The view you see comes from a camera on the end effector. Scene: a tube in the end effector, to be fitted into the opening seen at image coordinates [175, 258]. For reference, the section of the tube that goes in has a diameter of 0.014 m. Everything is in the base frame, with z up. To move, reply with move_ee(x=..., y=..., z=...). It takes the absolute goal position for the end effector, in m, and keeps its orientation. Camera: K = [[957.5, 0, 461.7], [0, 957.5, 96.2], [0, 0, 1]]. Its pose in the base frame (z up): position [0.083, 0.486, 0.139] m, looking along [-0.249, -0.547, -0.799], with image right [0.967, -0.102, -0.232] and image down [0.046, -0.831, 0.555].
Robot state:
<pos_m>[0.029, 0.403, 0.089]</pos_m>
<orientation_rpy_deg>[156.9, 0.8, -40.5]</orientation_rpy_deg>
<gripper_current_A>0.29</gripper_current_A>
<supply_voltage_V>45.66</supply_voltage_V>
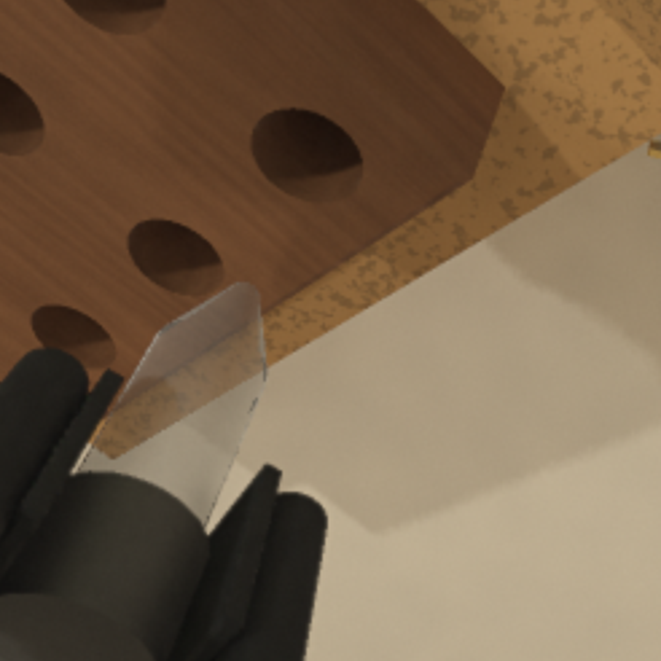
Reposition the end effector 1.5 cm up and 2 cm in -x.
move_ee(x=0.009, y=0.403, z=0.104)

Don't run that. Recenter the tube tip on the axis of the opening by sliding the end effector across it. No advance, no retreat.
move_ee(x=0.009, y=0.393, z=0.089)
